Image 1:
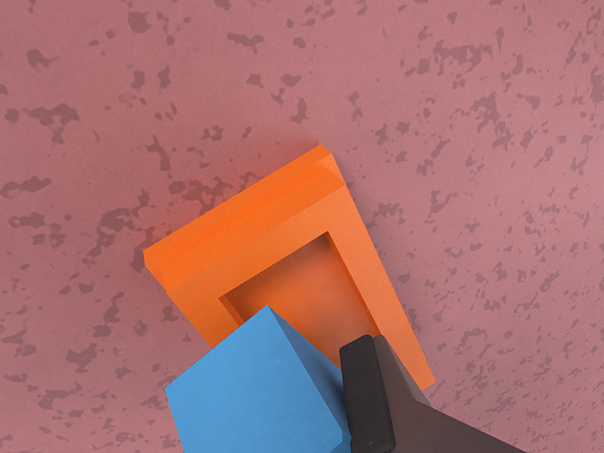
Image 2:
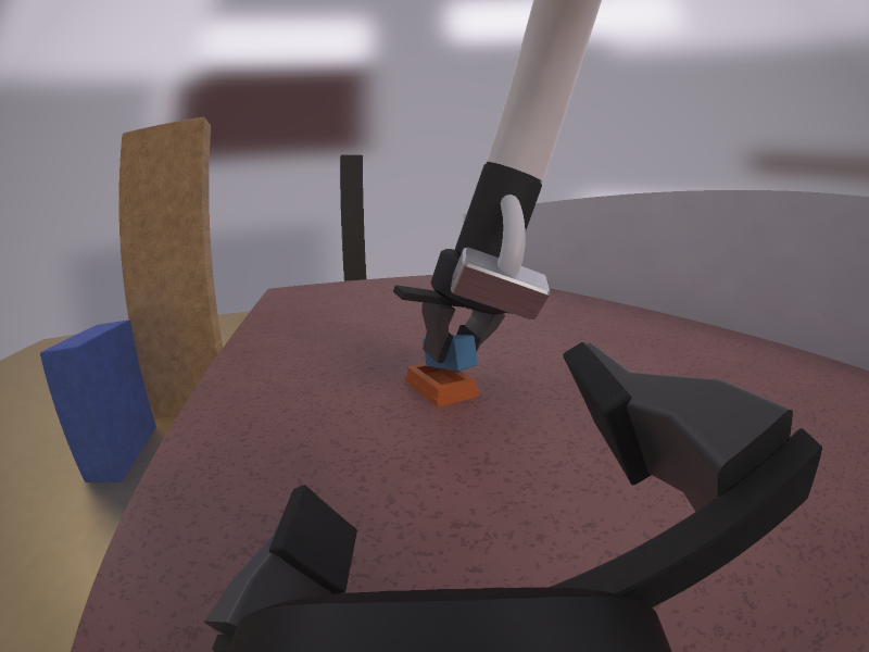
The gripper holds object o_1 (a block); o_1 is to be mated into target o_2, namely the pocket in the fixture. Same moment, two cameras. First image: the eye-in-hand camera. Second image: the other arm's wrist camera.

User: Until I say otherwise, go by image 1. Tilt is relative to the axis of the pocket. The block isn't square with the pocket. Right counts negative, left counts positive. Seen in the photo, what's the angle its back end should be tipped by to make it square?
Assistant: 3°

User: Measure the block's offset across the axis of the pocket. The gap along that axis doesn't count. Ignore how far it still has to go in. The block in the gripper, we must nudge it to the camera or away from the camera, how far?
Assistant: To the camera, 0.8 mm.

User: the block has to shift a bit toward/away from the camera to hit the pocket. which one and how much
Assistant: toward, 0.8 mm

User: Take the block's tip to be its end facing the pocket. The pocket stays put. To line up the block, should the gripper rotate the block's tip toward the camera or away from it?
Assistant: Rotate the tip 10° away from the camera.

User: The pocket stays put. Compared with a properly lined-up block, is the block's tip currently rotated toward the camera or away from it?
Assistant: The tip is rotated 10° toward the camera.

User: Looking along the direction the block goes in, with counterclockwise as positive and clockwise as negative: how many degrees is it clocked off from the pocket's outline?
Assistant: 9°

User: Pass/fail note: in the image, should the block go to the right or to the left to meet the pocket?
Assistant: To the right

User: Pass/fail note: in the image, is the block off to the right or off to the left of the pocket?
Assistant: Off to the left

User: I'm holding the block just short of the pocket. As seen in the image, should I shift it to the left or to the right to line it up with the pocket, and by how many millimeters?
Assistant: To the right, 11.2 mm
